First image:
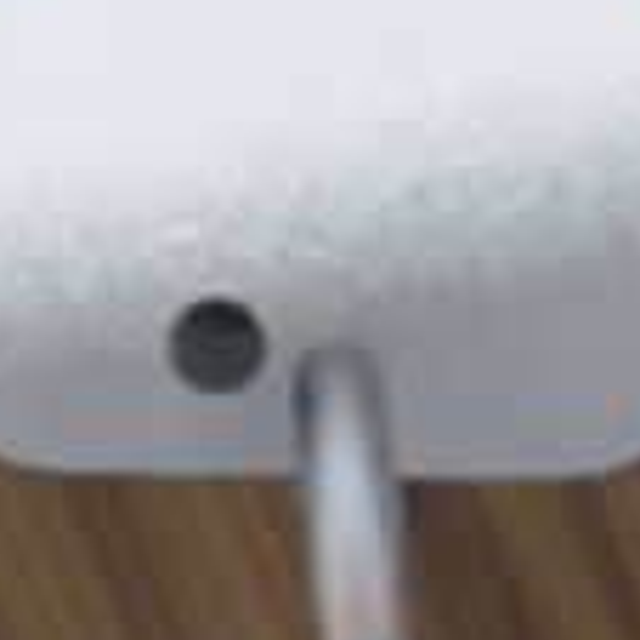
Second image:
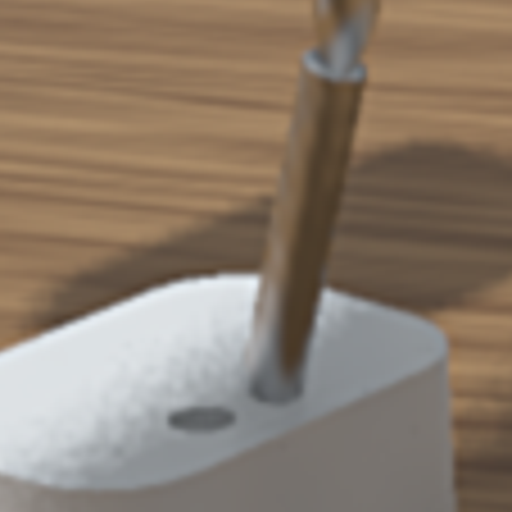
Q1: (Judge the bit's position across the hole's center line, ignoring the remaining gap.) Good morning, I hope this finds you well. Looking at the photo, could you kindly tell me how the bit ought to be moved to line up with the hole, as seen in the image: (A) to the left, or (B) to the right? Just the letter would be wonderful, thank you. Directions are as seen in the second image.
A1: A

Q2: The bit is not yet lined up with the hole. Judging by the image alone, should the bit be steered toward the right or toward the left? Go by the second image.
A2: Toward the left

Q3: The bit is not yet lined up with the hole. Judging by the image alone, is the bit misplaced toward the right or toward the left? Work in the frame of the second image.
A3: Toward the right

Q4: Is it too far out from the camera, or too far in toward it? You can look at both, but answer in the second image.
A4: Too far out from the camera, 4.7 mm.

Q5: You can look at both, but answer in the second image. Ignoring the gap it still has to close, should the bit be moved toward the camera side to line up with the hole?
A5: Yes

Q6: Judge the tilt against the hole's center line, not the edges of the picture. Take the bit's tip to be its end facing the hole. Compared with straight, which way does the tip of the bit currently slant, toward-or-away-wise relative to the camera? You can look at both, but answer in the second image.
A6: Away from the camera

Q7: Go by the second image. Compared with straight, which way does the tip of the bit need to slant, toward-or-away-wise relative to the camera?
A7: Toward the camera

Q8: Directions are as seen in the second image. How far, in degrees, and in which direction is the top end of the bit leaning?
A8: 13° to the right
